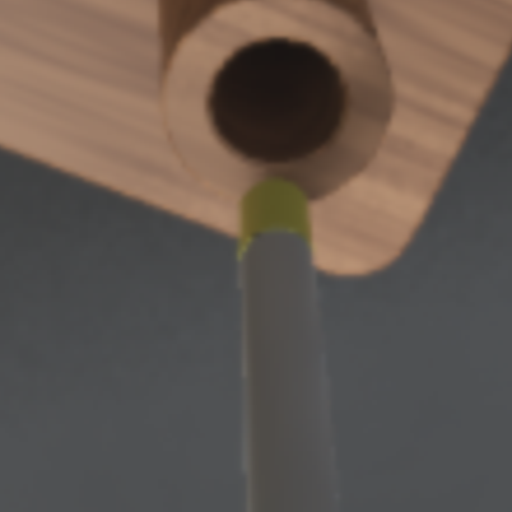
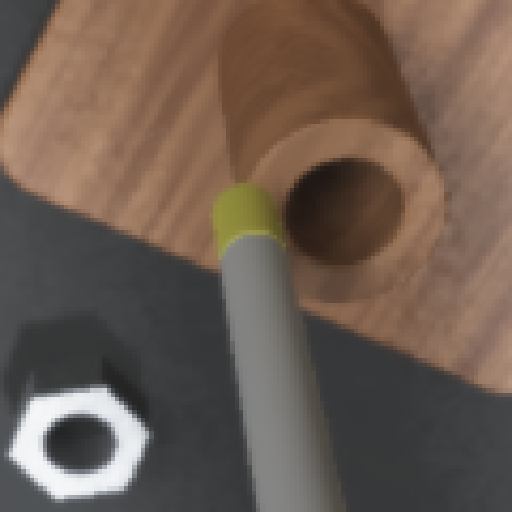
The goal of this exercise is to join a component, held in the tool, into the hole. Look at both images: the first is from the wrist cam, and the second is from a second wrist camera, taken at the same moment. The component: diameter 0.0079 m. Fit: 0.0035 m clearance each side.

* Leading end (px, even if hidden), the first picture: (273,207)
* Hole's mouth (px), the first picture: (277,102)
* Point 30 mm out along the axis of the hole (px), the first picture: (298,217)
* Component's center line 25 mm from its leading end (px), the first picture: (280,310)
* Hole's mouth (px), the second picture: (345,214)
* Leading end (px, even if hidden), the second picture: (244,209)
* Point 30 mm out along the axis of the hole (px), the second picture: (380,345)
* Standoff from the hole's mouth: 0 mm
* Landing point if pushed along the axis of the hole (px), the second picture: (243,208)
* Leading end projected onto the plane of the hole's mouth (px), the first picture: (273,206)

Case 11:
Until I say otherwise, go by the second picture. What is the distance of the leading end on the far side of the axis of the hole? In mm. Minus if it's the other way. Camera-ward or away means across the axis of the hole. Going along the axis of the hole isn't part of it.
-4

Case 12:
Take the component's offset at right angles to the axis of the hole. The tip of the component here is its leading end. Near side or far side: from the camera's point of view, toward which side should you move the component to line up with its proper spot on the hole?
Far side

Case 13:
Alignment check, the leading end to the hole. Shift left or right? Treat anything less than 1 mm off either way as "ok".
Right

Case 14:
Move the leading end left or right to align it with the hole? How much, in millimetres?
12 mm right

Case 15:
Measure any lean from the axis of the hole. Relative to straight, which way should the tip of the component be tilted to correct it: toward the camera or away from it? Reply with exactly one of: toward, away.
toward

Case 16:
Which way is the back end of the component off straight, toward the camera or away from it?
Toward the camera, by 2°.

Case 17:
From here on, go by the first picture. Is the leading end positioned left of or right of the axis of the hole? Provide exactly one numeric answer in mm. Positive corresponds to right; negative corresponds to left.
-2

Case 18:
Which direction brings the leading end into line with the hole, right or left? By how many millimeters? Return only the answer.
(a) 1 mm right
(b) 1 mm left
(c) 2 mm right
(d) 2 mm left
c

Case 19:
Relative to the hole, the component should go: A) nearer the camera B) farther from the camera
A

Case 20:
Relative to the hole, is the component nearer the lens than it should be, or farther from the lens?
Farther
